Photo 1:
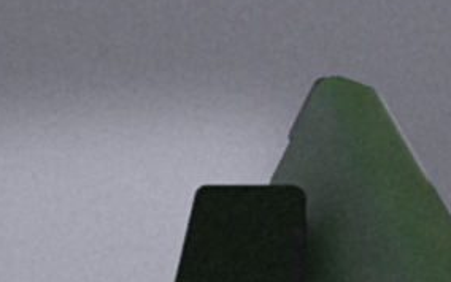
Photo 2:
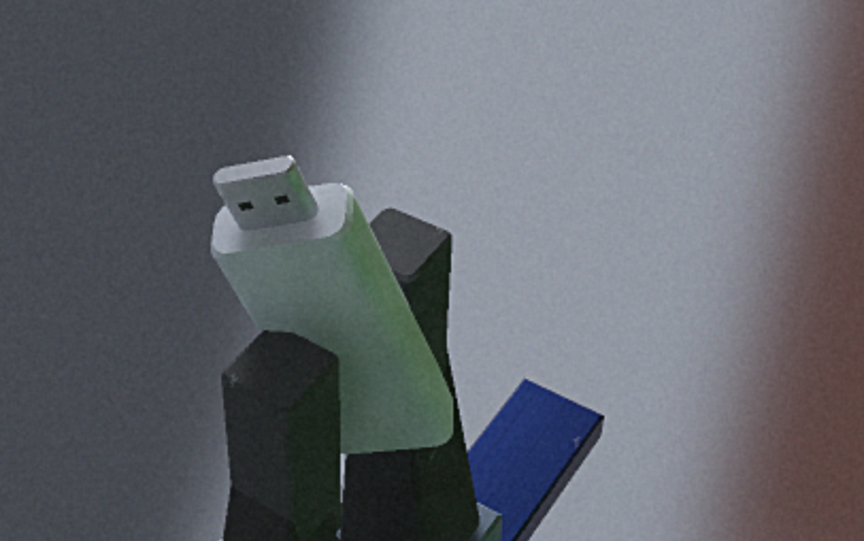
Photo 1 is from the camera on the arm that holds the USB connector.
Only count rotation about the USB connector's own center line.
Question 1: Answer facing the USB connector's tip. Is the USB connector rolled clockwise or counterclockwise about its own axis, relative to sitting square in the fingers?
Counterclockwise
